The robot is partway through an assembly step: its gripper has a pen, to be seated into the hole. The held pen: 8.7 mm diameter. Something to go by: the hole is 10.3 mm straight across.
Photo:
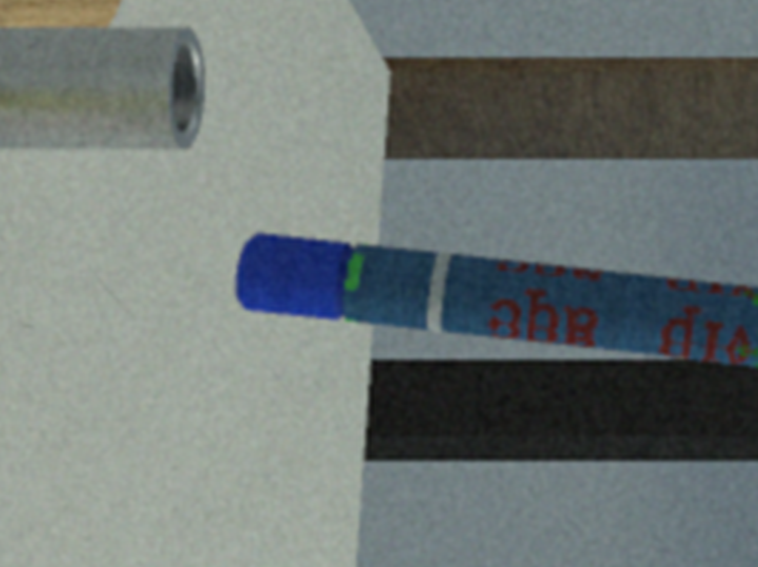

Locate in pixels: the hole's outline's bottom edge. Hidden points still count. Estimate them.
(185, 132)

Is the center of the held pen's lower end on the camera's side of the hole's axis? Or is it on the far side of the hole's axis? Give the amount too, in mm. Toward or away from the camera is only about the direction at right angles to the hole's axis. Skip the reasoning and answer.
6.9 mm to the camera's side

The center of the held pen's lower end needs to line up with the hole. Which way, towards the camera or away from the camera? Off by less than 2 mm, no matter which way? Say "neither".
Away

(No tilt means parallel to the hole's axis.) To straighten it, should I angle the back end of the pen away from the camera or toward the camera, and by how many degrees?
Toward the camera, 2 degrees

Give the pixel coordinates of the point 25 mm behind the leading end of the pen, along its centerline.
(467, 294)

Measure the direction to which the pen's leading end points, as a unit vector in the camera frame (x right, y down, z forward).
[-0.99, -0.11, -0.02]

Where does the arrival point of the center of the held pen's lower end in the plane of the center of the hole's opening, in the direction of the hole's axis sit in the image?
(161, 270)

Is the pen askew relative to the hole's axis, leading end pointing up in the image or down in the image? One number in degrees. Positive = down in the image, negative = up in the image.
-6

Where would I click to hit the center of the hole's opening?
(187, 88)

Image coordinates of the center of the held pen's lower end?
(243, 270)
